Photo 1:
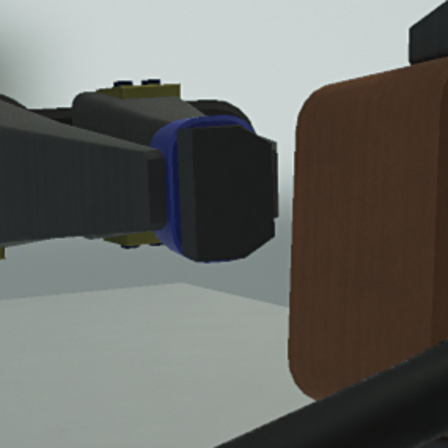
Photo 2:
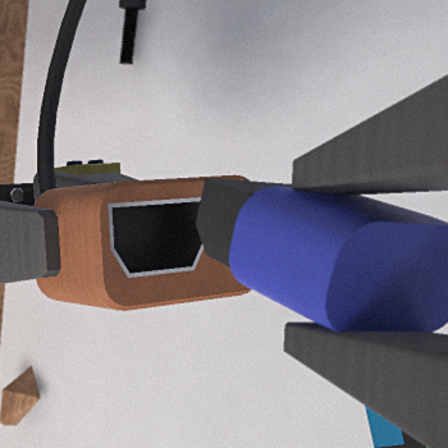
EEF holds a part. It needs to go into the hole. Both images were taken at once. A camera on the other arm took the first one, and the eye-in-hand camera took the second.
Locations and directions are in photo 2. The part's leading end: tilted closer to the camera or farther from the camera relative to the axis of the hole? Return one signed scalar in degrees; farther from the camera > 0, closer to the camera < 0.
+4
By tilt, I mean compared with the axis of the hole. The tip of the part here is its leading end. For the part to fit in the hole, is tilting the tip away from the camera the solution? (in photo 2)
No
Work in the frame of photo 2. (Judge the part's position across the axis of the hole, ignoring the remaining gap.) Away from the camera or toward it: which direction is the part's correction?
Away from the camera.
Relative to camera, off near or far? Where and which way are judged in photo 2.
Near
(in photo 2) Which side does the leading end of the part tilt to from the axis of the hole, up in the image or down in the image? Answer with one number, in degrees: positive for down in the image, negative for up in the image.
-15
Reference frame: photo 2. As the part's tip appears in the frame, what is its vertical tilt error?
Tip tilted up
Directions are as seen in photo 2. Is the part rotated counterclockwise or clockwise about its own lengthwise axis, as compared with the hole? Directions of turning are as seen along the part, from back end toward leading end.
Clockwise
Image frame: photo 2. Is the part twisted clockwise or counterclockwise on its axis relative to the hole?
Clockwise
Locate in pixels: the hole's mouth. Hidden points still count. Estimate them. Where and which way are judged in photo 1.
(362, 197)
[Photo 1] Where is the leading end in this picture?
(234, 192)
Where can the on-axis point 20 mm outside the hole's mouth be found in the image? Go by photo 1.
(279, 201)
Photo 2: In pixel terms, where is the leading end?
(250, 219)
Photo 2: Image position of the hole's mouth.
(159, 237)
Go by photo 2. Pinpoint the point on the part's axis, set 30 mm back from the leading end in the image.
(388, 274)
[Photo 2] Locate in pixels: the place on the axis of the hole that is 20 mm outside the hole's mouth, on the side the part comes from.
(226, 237)
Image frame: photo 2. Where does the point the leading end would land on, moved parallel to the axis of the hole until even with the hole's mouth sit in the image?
(152, 221)
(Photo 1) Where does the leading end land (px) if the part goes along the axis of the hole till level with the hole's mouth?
(342, 185)
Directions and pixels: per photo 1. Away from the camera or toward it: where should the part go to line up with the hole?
Away from it
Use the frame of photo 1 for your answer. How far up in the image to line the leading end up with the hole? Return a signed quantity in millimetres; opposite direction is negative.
-1.7
